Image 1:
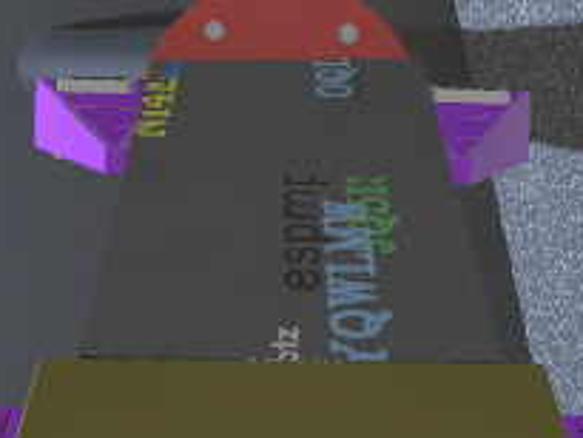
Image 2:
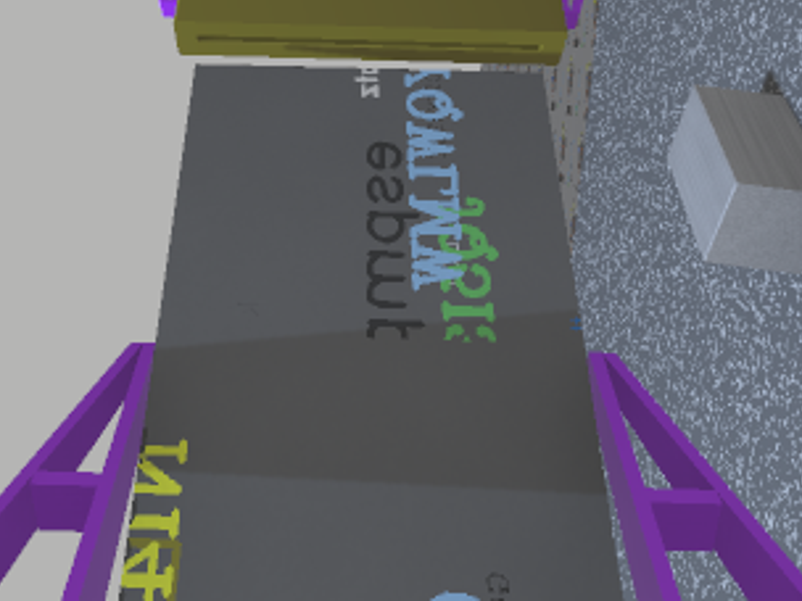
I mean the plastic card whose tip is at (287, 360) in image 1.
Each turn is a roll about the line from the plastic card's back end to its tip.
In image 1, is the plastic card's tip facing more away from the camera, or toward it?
Toward

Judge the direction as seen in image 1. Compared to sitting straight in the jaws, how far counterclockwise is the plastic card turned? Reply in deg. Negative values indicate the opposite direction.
2
